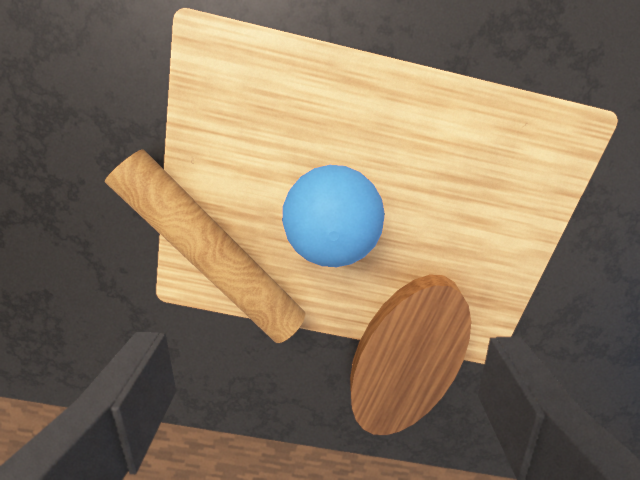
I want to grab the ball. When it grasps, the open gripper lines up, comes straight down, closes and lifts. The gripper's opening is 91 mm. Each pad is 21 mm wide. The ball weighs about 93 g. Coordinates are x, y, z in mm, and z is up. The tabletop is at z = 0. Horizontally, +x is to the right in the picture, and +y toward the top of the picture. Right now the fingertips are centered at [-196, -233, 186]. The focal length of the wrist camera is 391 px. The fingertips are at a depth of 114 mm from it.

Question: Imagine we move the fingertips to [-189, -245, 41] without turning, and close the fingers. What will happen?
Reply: It's held firmly, and lifts cleanly.

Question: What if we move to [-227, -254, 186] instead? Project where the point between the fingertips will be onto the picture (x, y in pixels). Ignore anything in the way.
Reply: [229, 416]

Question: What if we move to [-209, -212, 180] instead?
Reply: [283, 293]

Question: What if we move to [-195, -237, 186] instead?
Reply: [331, 376]

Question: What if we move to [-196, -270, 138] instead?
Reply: [326, 356]
